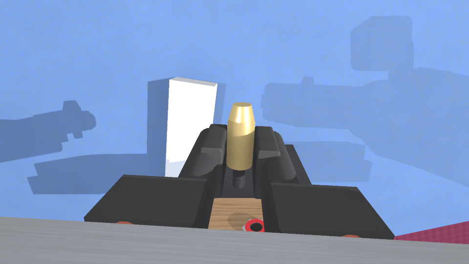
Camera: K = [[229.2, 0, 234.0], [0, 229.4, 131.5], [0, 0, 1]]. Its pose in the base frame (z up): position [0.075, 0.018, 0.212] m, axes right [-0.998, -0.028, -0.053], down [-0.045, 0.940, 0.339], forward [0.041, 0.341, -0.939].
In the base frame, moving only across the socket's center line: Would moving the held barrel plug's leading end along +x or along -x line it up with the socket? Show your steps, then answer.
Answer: Move right ≈ 7.5 mm, along [-1.00, -0.07, -0.01]
Move farther from the camera ≈ -1.8 mm, along [0.01, 0.00, -1.00]
x: 7.5 × -1.0 + -1.8 × 0.01 = -7.5 mm
Final answer: -x

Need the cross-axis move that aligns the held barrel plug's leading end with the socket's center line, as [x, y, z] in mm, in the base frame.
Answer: [-7.5, -0.5, 1.7]

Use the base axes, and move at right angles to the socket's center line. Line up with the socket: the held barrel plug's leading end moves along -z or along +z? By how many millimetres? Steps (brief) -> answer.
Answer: Move right ≈ 7.5 mm, along [-1.00, -0.07, -0.01]
Move farther from the camera ≈ -1.8 mm, along [0.01, 0.00, -1.00]
z: 7.5 × -0.01 + -1.8 × -1.0 = 1.7 mm
Final answer: 1.7 mm +z

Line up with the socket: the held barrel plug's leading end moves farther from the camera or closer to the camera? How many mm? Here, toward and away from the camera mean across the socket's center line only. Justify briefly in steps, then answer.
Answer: Tip at (238, 186), socket at (256, 226)
Gap along the axis ≈ 20.0 mm
Pushed straight in, it lands at (239, 224)
Its miss has a component of 2.9 px farther from the camera
Scale that way ≈ 1.6 px/mm
Offset = 2.9 / 1.6 = 1.8 mm
Final answer: 1.8 mm closer

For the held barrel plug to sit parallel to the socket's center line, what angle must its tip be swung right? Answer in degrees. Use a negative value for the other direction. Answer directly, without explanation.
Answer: 4

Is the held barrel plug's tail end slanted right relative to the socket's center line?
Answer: Yes

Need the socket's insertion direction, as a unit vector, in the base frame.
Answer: [-0.07, 1.00, 0.00]

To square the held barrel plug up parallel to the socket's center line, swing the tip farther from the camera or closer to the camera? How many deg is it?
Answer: 1° closer

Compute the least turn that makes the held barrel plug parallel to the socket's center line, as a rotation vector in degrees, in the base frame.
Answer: [1, 0, 4]
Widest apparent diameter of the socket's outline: 13 px
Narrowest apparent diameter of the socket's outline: 9 px
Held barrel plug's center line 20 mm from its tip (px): (240, 143)
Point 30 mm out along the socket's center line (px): (255, 167)
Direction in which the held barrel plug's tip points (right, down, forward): [-0.03, 0.93, 0.36]
